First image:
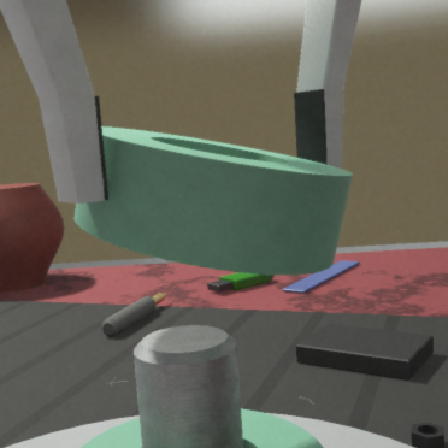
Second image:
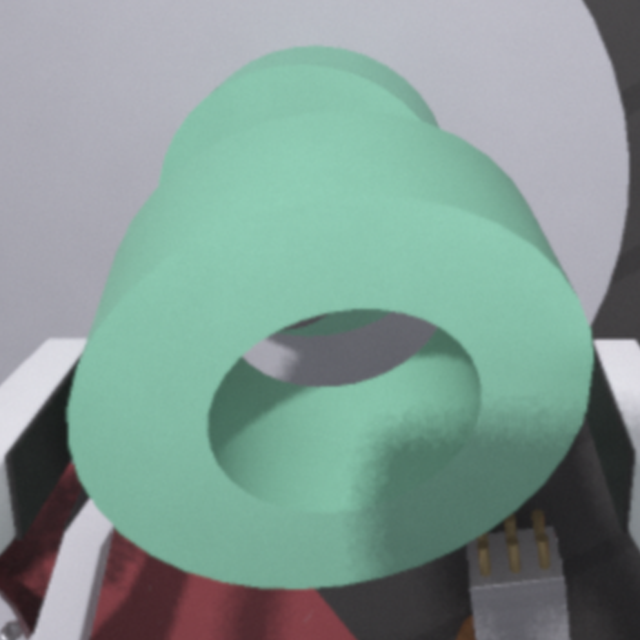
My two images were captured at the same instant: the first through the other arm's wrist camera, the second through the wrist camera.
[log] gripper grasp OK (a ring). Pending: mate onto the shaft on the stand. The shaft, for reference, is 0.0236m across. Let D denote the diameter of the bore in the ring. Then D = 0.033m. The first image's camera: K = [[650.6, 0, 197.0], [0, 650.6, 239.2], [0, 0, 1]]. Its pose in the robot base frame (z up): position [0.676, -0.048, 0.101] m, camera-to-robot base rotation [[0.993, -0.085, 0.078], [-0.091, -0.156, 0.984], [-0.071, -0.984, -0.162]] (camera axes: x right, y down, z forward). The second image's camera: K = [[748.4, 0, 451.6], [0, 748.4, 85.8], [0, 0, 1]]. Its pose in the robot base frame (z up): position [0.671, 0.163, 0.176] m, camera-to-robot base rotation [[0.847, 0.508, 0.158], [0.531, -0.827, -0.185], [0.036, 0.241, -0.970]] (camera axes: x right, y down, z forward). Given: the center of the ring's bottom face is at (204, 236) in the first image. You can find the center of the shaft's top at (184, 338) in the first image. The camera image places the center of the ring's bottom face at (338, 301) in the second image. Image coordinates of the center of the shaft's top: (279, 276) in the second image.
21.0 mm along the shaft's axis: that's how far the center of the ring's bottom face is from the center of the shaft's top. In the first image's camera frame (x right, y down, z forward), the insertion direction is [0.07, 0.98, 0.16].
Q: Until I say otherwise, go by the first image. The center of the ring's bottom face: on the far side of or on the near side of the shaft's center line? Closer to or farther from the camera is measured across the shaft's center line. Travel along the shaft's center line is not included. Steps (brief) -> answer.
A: The first image: leading end at (204, 236), shaft at (184, 338)
The second image: leading end at (338, 301), shaft at (279, 276)
Let g be the gap along the axis, d the offset away from the first image's camera, and s the offset to the right in the first image
s ≈ 6.4 mm
In the first image it looks 24.0 mm out along the axis: 0.95 g + 0.31 d - 0.01 s = 24.0
In the second image it looks 0.7 mm out along the axis: 0.5 g - 0.84 d + 0.21 s = 0.7
Solving: g = 21.0 mm, d = 13.3 mm
=> far side

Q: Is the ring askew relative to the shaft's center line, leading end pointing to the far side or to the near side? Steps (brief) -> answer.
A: If it were straight, the ring would be seen about 81° from end-on
It's seen about 79° from end-on
Its rear end leans 81 - 79 = 2° to the near side, so its leading end points to the far side
=> far side

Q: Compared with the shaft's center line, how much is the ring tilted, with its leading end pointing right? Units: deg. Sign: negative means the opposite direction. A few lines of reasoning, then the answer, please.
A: Leading end at (204, 236)
20 mm back along its center line: (218, 154)
If it were straight, that would be at (198, 153)
The difference has a component of 20.0 px right
At about 4.22 px/mm, that's 20.0 / 4.22 = 4.7 mm
Its rear end leans asin(4.7 / 20) = 14° that way, so its leading end points left
=> -14
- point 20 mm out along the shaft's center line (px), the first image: (177, 252)
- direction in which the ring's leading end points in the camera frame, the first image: [-0.17, 0.96, 0.20]
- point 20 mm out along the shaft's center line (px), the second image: (254, 341)
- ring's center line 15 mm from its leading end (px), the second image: (345, 378)
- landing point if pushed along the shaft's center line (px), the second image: (352, 239)
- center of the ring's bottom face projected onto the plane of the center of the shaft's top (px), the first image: (210, 319)
